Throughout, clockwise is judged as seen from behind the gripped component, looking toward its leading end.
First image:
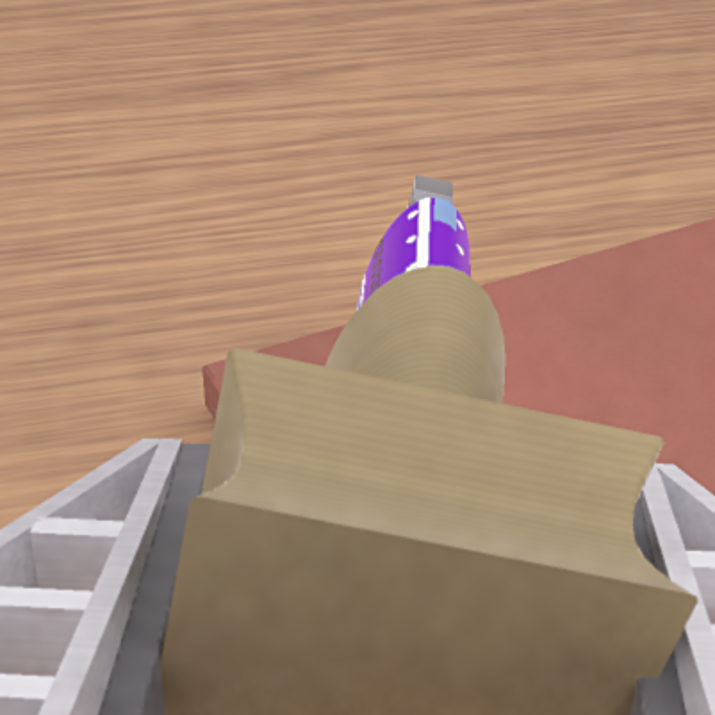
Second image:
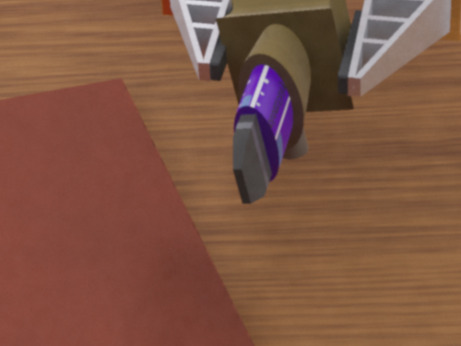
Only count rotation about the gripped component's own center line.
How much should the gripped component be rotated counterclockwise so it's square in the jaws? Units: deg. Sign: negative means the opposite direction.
11
